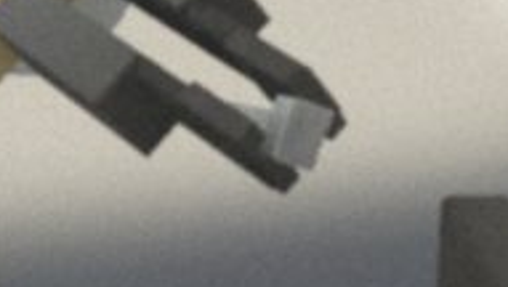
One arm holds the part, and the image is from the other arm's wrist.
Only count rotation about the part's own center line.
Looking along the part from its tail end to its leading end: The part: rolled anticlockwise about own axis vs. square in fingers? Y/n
no

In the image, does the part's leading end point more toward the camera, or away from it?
toward
